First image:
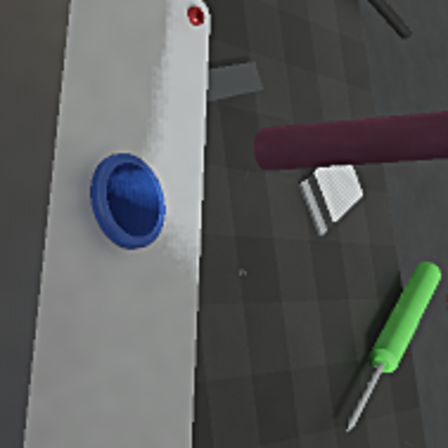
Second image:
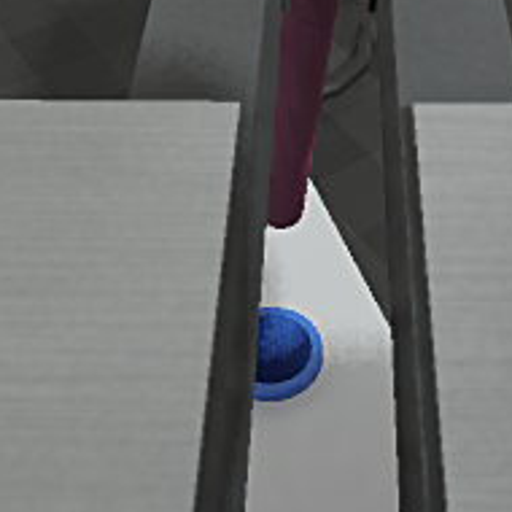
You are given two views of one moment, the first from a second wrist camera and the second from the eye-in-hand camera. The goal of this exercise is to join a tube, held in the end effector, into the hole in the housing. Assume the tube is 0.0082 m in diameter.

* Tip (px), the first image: (266, 149)
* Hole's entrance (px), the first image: (134, 199)
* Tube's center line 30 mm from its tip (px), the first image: (410, 137)
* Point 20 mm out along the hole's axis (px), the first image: (219, 177)
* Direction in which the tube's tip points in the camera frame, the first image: [-0.91, 0.07, 0.40]
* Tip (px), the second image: (279, 208)
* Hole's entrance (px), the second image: (271, 348)
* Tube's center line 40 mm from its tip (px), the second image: (303, 44)
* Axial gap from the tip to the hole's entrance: 28.0 mm
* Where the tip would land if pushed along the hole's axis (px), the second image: (278, 321)
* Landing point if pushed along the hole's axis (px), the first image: (147, 181)
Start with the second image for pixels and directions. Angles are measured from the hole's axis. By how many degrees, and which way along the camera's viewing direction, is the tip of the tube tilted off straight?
8° away from the camera
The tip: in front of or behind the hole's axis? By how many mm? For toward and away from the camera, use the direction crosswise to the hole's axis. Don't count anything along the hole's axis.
Behind, 5.7 mm
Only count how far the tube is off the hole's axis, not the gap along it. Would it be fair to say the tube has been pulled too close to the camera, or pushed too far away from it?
pushed
